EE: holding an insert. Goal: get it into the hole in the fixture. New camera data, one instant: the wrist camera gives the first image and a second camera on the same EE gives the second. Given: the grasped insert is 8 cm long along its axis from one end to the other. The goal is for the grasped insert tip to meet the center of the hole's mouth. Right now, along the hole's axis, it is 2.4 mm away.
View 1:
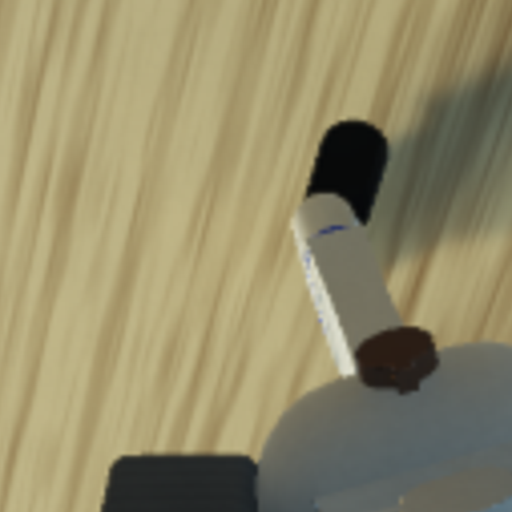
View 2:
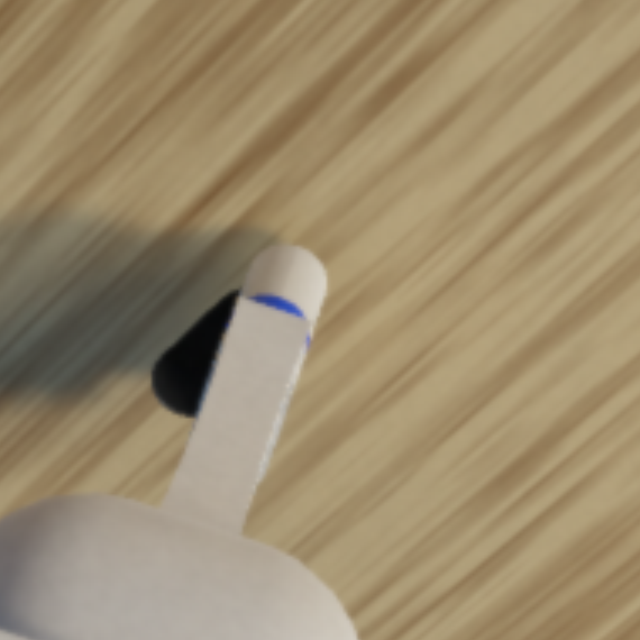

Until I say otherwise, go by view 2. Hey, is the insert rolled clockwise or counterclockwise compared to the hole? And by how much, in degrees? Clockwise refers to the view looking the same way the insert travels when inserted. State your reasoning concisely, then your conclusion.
Across its leading end, its midline runs from x=241, y=300 to x=312, y=324
Matched to the hole, that would run from x=250, y=287 to x=303, y=338
So it's rolled about 28° counterclockwise
So: 28° counterclockwise
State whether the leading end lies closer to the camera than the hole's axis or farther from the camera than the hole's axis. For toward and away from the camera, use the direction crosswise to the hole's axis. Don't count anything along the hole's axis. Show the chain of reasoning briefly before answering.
View 2: leading end at x=277, y=312, hole at x=221, y=353
View 1: leading end at x=330, y=249, hole at x=345, y=180
Let g be the gap along the axis, d the offset away from view 2's camera, and s the offset to the right in view 2
s ≈ 4.3 mm
In view 2 it looks -2.6 mm out along the axis: 0.47 g + 0.88 d - 0.02 s = -2.6
In view 1 it looks 6.3 mm out along the axis: 0.46 g - 0.71 d + 0.54 s = 6.3
Solving: g = 2.3 mm, d = -4.1 mm
So: closer
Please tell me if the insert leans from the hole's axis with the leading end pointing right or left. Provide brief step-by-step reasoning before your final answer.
Leading end at x=277, y=312
30 mm back along its center line: x=199, y=531
If it were straight, that would be at x=303, y=531
The difference has a component of 103.1 px left
At about 15.92 px/mm, that's 103.1 / 15.92 = 6.5 mm
Its rear end leans asin(6.5 / 30) = 13° that way, so its leading end points right
So: right
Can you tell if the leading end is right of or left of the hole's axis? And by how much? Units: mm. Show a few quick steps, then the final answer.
Leading end at x=277, y=312, hole at x=221, y=353
Gap along the axis ≈ 2.4 mm
Pushed straight in, it lands at x=275, y=297
Its miss has a component of 59.0 px right
Scale that way ≈ 13.59 px/mm
Offset = 59.0 / 13.59 = 4.3 mm
So: 4.3 mm right
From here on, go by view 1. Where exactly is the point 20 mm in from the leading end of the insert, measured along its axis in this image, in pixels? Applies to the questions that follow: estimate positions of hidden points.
x=367, y=342
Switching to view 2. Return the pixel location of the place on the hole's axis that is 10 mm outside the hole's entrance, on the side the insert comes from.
x=226, y=419
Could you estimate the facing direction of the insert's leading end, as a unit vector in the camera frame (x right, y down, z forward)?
[0.20, -0.59, 0.78]
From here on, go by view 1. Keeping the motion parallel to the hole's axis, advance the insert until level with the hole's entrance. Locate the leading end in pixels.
x=331, y=237
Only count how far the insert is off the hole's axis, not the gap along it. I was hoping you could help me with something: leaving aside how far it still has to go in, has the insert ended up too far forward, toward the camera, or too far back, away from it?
back
